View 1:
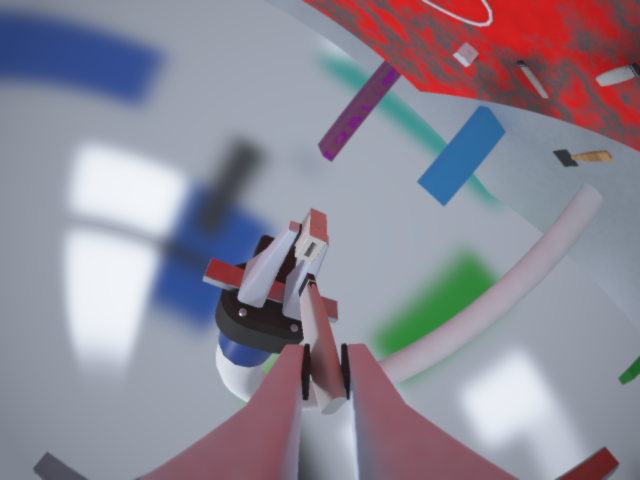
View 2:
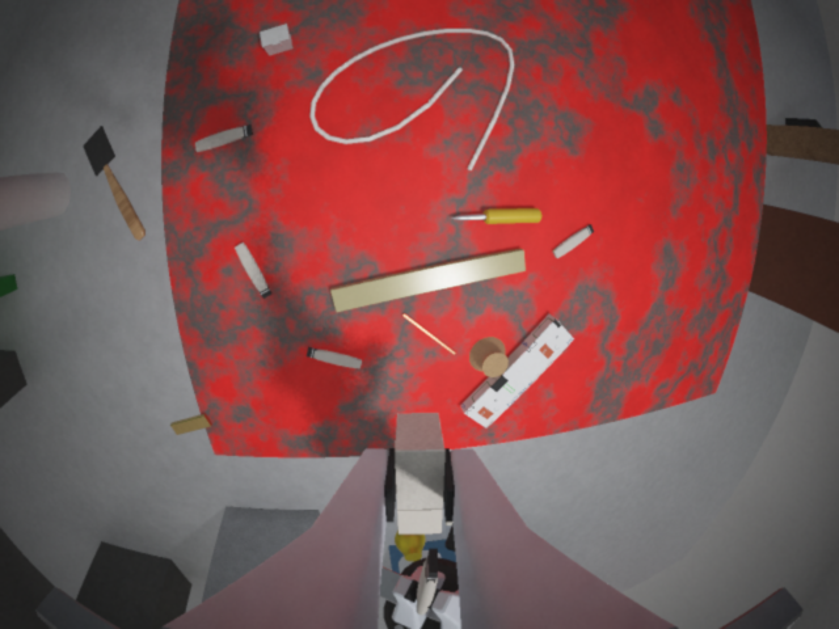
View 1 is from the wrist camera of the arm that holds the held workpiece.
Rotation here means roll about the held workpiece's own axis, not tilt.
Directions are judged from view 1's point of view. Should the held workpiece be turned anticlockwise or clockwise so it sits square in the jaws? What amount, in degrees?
anticlockwise, 25.6 degrees

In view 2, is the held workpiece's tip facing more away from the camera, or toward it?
toward

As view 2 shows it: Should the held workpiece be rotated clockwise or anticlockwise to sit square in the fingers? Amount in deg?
clockwise, 25.6 degrees

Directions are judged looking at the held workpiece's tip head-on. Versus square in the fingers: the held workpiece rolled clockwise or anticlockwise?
anticlockwise
